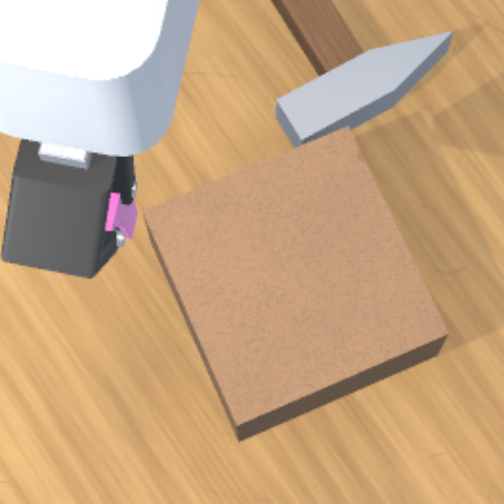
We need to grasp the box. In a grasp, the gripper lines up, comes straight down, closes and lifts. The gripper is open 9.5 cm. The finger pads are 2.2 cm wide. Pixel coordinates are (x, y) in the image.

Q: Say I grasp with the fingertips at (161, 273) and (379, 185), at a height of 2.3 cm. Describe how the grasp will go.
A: It's held firmly, and lifts cleanly.
